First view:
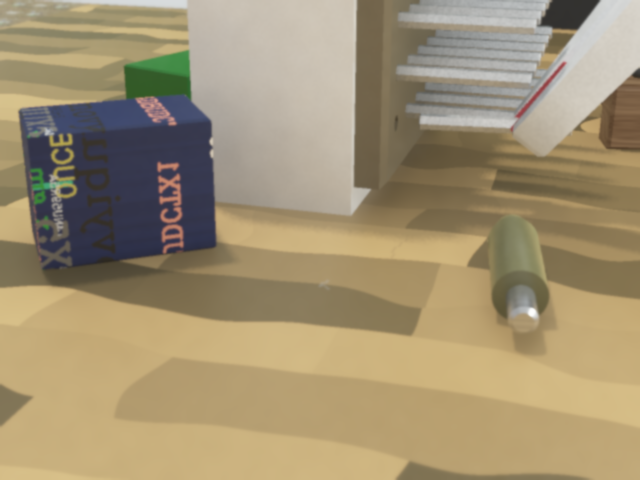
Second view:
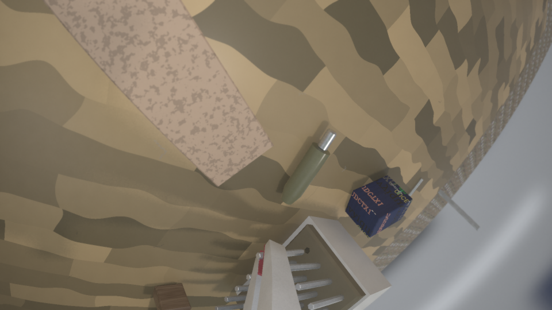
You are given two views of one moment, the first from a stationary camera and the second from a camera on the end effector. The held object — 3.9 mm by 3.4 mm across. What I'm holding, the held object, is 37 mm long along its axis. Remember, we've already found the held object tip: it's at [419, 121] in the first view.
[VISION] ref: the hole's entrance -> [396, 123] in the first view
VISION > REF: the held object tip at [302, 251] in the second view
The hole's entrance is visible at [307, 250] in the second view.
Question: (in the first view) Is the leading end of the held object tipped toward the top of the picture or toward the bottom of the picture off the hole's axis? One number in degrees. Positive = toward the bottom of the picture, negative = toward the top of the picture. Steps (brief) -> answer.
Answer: Leading end at [419, 121]
20 mm back along its center line: [502, 125]
If it were straight, that would be at [501, 127]
The difference has a component of 2.8 px toward the top of the picture
At about 4.17 px/mm, that's 2.8 / 4.17 = 0.7 mm
Its rear end leans asin(0.7 / 20) = 2° that way, so its leading end points toward the bottom of the picture
Answer: 2
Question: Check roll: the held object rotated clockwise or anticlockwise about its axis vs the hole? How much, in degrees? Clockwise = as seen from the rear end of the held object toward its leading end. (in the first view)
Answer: Can't tell exactly from this view: somewhere between 10° clockwise and 20° anticlockwise. A closer look or another angle would help.
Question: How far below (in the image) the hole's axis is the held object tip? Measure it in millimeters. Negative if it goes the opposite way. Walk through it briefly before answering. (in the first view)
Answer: Leading end at [419, 121], hole at [396, 123]
Gap along the axis ≈ 5.8 mm
Pushed straight in, it lands at [396, 119]
Its miss has a component of 3.6 px toward the top of the picture
Scale that way ≈ 4.06 px/mm
Offset = 3.6 / 4.06 = 0.9 mm
Answer: -0.9
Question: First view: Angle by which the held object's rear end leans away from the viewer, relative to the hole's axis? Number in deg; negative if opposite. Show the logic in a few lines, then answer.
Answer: If it were straight, the held object would be seen about 80° from end-on
It's seen about 85° from end-on
Its rear end leans 85 - 80 = 5° away from the viewer, so its leading end points toward the viewer
Answer: 5
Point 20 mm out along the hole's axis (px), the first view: [476, 129]
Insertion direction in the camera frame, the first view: [-0.96, -0.11, 0.26]
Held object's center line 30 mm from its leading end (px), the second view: [266, 255]
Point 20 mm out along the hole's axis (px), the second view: [287, 250]
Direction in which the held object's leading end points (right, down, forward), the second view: [0.71, 0.19, 0.68]
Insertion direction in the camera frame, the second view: [0.65, 0.27, 0.71]
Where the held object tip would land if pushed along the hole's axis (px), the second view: [307, 251]
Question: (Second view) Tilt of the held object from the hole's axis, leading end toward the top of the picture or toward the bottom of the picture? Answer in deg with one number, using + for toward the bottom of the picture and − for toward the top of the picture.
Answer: -4
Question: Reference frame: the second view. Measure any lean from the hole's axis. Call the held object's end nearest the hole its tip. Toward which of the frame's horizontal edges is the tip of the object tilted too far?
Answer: Toward the top edge
